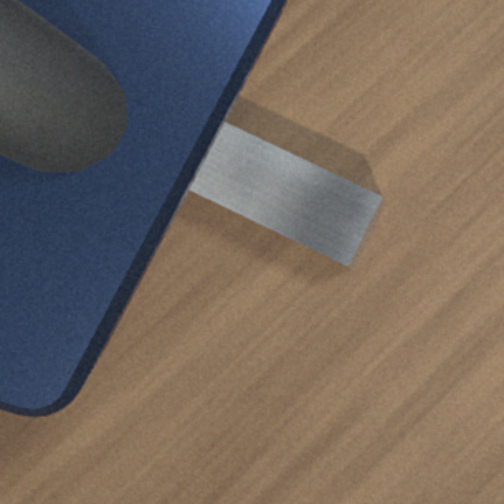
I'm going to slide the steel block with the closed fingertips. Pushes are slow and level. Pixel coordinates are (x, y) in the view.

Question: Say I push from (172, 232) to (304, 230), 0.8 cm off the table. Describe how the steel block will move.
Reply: It slides, and turns counterclockwise by about 10° (seen from above).

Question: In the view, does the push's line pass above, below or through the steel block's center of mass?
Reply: Below it

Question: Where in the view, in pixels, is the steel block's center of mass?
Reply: (287, 195)
